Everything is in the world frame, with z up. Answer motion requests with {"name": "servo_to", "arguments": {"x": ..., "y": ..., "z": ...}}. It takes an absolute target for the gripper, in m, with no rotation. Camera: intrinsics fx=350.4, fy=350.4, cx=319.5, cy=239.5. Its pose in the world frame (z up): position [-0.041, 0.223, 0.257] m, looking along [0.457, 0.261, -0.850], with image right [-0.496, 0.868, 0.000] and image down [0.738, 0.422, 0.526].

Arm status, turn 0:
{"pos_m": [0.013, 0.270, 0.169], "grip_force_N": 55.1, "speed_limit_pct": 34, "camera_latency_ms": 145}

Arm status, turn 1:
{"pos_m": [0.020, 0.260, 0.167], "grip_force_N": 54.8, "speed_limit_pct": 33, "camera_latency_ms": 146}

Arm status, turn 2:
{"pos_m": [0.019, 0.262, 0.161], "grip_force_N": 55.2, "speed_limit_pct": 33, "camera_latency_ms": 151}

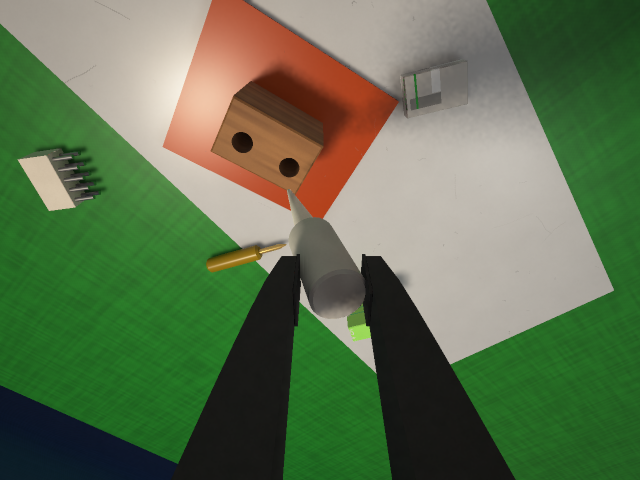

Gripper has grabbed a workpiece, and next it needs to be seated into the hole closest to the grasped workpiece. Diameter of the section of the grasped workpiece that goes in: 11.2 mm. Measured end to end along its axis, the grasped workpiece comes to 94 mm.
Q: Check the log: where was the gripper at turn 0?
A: [0.013, 0.270, 0.169]

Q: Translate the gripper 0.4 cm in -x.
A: {"name": "servo_to", "arguments": {"x": 0.015, "y": 0.262, "z": 0.161}}
